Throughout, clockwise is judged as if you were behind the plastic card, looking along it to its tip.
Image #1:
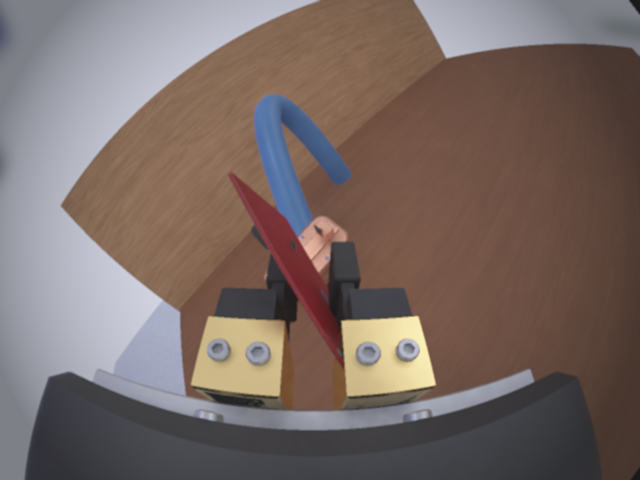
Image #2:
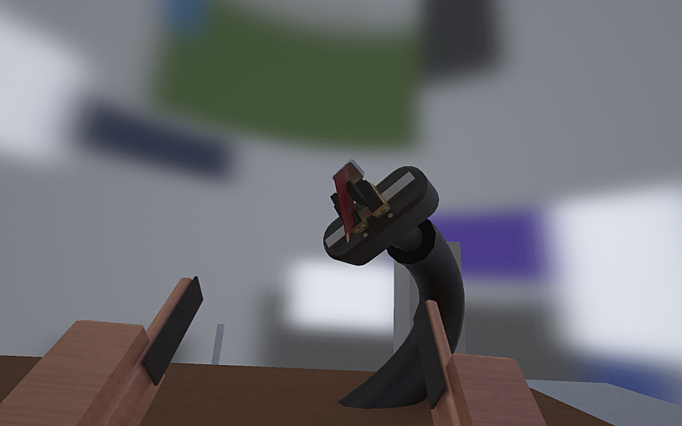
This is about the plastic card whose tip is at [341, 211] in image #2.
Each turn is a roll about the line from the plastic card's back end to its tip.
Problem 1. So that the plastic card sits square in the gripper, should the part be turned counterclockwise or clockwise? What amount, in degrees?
Clockwise, 31°
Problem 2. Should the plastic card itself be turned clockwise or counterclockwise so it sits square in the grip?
Clockwise
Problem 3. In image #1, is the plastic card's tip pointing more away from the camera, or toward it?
Away
